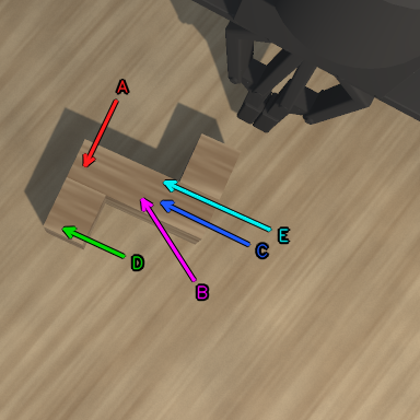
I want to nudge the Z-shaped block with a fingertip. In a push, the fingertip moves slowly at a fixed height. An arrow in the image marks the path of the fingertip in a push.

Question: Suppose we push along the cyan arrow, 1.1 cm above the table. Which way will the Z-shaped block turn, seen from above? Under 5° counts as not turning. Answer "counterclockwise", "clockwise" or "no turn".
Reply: counterclockwise
